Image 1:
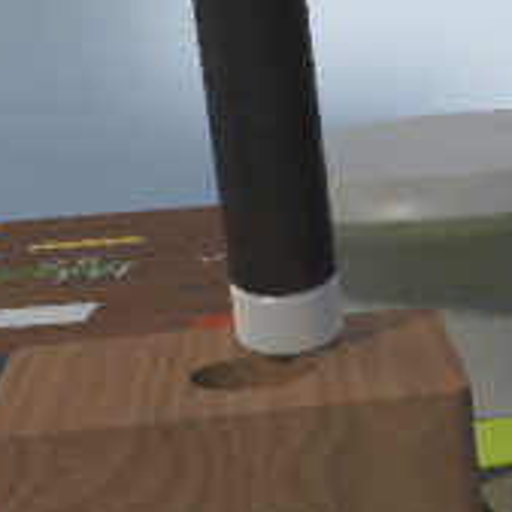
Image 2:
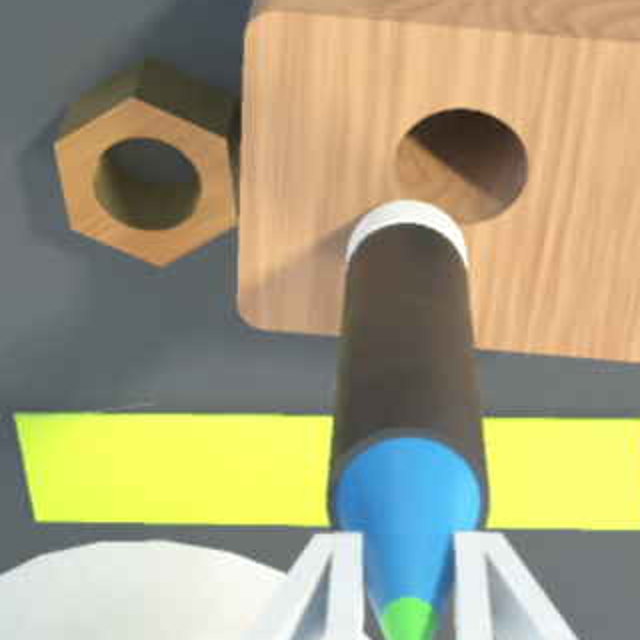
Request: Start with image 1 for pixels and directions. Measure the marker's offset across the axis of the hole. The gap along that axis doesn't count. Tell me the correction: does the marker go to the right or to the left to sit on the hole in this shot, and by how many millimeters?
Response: To the left, 6.0 millimeters
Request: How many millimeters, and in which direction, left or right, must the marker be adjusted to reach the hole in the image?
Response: 6.0 mm, left
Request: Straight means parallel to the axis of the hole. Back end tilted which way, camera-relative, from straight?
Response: Toward the camera.
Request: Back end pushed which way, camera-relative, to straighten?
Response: Away from the camera.
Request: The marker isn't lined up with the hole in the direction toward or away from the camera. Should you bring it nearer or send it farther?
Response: Nearer
